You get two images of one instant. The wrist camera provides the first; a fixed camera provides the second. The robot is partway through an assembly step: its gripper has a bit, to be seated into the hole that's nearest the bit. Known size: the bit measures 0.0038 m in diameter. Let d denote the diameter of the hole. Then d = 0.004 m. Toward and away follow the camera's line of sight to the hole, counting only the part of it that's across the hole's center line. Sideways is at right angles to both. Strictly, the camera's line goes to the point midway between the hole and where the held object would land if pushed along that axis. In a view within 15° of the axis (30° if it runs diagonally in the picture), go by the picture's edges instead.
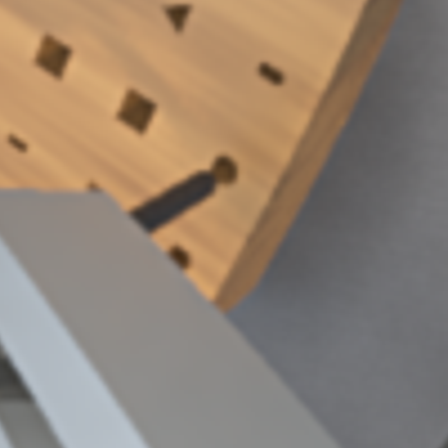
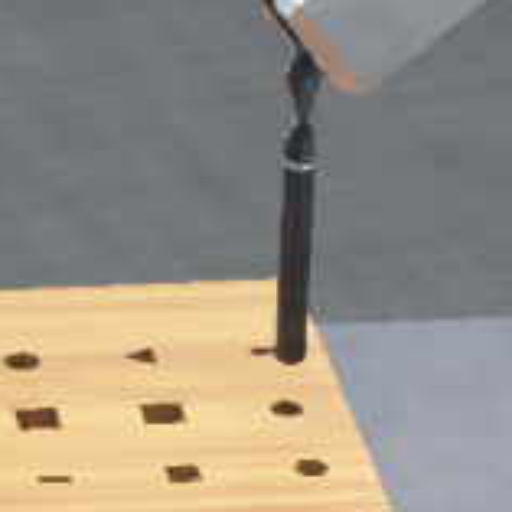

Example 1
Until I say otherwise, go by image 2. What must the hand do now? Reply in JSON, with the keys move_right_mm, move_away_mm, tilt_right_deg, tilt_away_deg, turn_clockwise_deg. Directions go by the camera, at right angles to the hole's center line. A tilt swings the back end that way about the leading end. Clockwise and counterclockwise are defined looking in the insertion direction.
{"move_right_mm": 0.0, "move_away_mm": 0.0, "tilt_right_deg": 0, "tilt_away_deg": 0, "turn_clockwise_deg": 0}
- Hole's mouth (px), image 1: (224, 171)
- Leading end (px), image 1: (205, 183)
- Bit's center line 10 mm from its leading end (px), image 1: (174, 202)
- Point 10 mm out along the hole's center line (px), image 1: (195, 189)
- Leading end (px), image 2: (289, 359)
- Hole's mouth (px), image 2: (287, 408)
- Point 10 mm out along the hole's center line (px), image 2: (290, 334)
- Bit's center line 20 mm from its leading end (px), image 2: (297, 209)
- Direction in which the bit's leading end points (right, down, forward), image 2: [0.01, 0.91, 0.40]
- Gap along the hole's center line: 7 mm
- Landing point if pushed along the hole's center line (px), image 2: (287, 408)
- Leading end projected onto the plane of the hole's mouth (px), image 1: (224, 171)
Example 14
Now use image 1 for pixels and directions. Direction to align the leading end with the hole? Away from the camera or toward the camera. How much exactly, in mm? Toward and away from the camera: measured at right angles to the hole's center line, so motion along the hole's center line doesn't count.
0 mm
